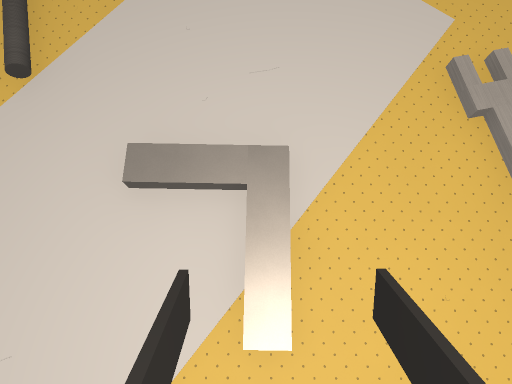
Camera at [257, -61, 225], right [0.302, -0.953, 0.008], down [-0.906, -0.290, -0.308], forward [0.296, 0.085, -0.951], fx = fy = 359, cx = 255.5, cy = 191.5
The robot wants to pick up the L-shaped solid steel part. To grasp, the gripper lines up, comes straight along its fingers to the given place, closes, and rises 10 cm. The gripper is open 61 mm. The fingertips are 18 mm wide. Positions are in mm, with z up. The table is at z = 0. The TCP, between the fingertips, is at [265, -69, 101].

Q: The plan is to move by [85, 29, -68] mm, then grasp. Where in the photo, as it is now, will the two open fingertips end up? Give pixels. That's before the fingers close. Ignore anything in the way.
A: [214, 139] and [317, 139]

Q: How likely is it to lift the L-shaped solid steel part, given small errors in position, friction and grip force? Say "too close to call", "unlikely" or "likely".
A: unlikely

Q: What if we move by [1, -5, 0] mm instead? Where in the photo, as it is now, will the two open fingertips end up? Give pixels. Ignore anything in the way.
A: [206, 296] and [390, 295]

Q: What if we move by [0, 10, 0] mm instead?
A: [160, 283] and [342, 282]

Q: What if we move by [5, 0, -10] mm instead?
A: [200, 282] and [368, 281]

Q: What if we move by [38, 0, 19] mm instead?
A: [223, 170] and [418, 169]

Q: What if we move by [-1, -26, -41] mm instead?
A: [261, 318] and [402, 318]

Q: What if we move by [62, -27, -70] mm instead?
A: [295, 204] and [403, 204]

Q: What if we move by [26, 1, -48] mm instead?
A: [223, 242] and [349, 242]
